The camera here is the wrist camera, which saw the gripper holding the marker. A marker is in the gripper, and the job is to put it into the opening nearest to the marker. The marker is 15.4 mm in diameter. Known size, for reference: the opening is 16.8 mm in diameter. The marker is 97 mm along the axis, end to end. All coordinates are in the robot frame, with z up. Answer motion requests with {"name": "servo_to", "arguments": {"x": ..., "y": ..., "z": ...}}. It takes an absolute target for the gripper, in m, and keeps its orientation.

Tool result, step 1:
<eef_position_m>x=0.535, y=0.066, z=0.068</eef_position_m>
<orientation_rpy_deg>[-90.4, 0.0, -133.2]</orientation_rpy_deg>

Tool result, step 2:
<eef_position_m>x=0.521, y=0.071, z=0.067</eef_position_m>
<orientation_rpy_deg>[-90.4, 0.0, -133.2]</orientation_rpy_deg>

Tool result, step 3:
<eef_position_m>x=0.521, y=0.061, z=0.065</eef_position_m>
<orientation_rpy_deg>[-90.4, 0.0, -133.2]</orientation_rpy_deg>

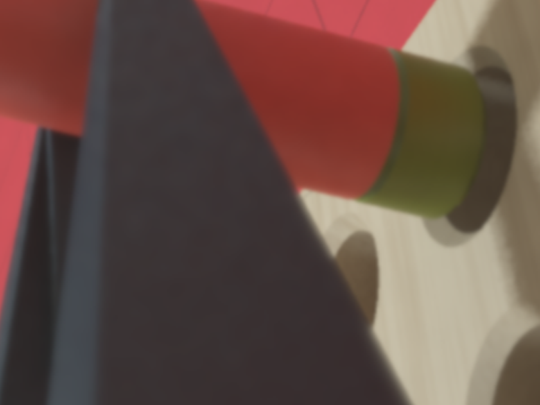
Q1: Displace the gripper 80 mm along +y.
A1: {"name": "servo_to", "arguments": {"x": 0.521, "y": 0.141, "z": 0.065}}

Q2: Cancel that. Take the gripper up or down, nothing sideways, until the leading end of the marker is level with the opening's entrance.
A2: {"name": "servo_to", "arguments": {"x": 0.521, "y": 0.061, "z": 0.064}}

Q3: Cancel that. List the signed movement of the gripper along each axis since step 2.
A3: x=0.000, y=-0.010, z=-0.002
